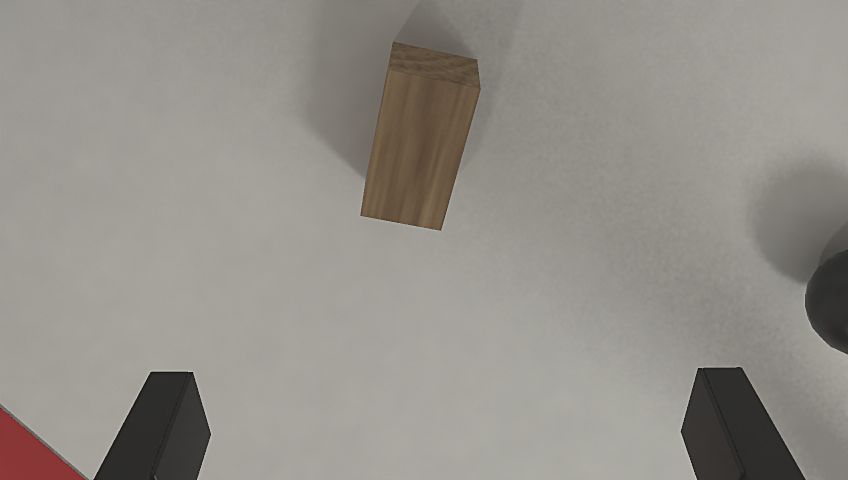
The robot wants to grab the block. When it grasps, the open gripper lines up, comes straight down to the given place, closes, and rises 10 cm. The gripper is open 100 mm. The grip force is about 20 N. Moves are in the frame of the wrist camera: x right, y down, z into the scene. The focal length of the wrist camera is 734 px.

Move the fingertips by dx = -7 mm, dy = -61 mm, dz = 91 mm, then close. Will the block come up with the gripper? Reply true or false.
false
